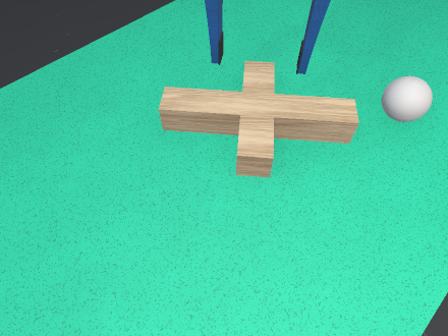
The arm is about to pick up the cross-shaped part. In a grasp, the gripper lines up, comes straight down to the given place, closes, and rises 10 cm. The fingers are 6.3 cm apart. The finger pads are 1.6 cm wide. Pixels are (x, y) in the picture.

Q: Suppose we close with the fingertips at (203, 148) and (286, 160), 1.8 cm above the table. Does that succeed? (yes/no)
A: yes
